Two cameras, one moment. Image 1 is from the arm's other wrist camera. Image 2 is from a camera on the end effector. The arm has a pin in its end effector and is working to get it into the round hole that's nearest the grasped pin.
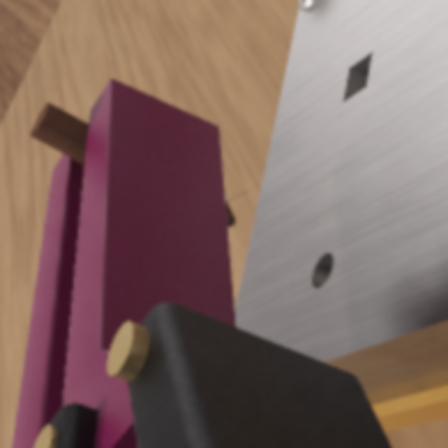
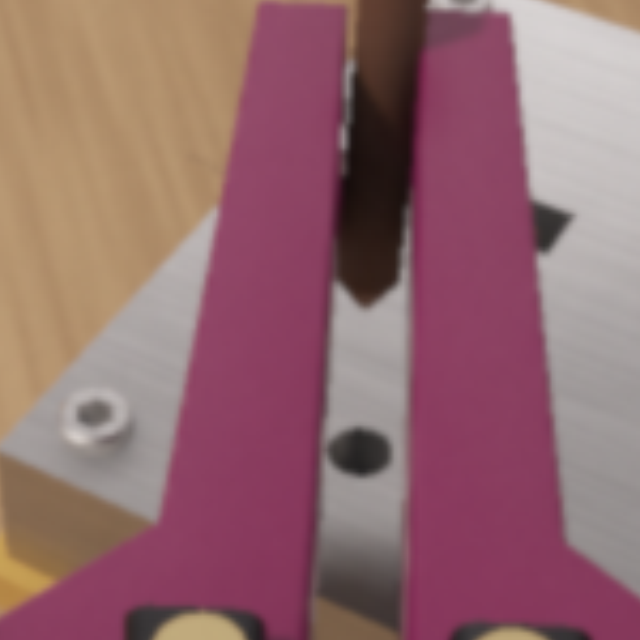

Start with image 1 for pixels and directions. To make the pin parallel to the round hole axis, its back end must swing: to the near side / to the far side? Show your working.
If it were straight, the pin would be seen about 68° from end-on
It's seen about 71° from end-on
Its back end leans 71 - 68 = 3° to the far side, so its tip points to the near side
=> Near side
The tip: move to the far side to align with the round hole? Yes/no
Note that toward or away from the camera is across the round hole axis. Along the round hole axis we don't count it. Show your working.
Image 1: tip at [234, 223], round hole at [322, 270]
Image 2: tip at [364, 305], round hole at [360, 452]
Let g be the gap along the axis, d the offset away from image 1's camera, and s the offset downward in image 1
s ≈ -1.2 mm
In image 1 it looks 12.7 mm out along the axis: 0.9 g + 0.44 d = 12.7
In image 2 it looks -0.2 mm across the axis (right is positive): -0.61 d - 0.8 s = -0.2
Solving: g = 13.2 mm, d = 1.9 mm
=> No
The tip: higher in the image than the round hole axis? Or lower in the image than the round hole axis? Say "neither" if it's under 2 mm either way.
neither
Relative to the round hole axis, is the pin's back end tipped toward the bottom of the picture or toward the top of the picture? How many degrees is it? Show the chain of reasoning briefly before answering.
Tip at [234, 223]
20 mm back along its center line: [101, 152]
If it were straight, that would be at [97, 164]
The difference has a component of 13.3 px toward the top of the picture
At about 7.96 px/mm, that's 13.3 / 7.96 = 1.7 mm
Its back end leans asin(1.7 / 20) = 5° that way, so its tip points toward the bottom of the picture
=> Up, 5 degrees
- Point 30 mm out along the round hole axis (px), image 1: [120, 184]
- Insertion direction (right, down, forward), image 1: [0.89, 0.38, 0.26]
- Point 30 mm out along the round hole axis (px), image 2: [375, 149]
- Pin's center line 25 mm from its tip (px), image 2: [392, 12]
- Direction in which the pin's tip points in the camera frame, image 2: [-0.07, 0.82, 0.57]
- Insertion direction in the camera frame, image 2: [-0.03, 0.77, 0.64]
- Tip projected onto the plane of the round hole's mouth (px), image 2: [358, 430]
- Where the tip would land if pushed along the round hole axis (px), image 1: [320, 259]
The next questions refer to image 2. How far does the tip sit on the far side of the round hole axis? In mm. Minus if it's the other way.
2.2
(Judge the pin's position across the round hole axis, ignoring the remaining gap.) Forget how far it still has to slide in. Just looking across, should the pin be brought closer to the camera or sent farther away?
closer
